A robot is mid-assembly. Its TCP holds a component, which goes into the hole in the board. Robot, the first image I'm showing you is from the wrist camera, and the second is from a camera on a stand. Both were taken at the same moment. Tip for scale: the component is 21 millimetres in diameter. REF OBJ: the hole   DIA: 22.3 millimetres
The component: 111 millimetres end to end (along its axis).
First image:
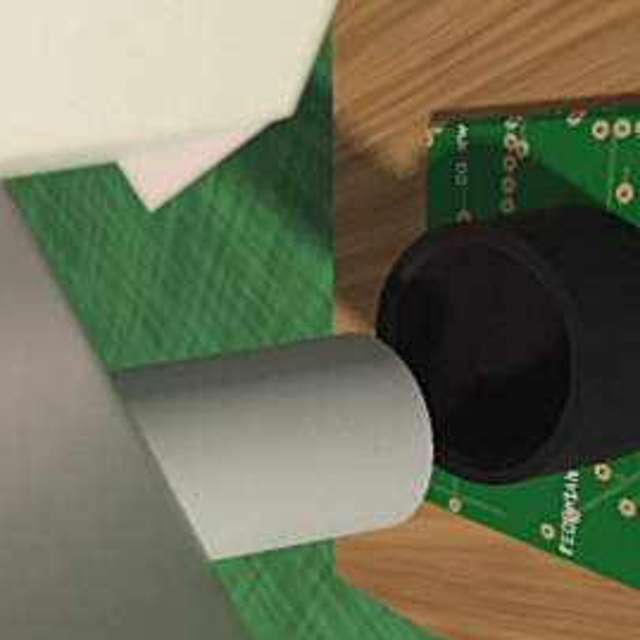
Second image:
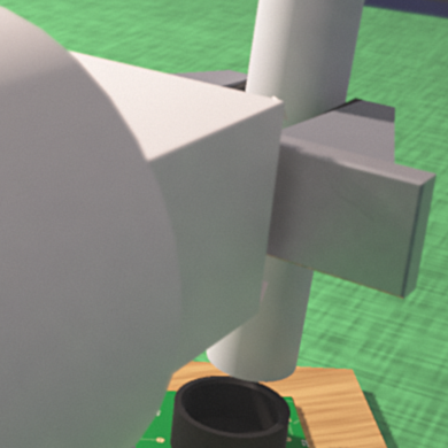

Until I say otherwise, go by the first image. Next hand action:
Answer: Shift the component 0.5 cm up in the image and 0.7 cm closer to the camera. Then slide it straight in.
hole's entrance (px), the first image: (466, 355)
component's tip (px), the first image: (361, 430)
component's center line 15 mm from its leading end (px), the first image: (230, 453)
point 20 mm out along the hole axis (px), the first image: (288, 391)
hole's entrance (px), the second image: (232, 405)
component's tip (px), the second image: (251, 358)
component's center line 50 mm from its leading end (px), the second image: (284, 160)
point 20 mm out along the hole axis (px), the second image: (241, 328)
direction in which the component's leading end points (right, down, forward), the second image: [-0.08, 0.92, 0.39]
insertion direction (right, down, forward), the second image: [-0.05, 0.93, 0.37]
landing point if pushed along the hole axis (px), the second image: (247, 389)
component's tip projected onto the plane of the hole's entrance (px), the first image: (430, 415)
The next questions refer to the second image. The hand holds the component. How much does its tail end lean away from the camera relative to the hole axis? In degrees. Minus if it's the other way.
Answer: -1
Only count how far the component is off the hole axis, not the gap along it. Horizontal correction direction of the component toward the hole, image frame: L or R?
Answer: L
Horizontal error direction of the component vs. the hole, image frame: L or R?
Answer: R
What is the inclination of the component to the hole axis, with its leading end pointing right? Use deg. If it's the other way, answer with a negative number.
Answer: -2
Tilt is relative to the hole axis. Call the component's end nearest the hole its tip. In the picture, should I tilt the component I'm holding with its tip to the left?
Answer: No
